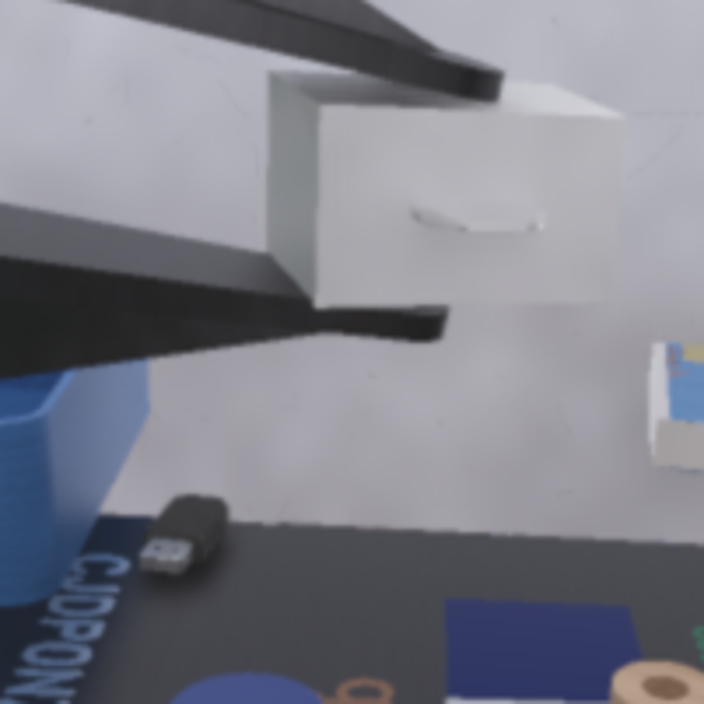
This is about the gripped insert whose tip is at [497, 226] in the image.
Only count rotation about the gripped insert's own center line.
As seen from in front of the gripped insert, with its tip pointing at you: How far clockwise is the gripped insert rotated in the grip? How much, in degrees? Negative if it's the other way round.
-10.2
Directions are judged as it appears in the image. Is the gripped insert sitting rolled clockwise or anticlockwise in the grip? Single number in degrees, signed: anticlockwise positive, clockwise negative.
10.2
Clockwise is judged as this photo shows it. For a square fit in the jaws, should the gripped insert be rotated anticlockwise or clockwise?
clockwise
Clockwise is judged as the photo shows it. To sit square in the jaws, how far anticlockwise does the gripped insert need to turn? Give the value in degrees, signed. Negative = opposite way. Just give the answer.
-10.2
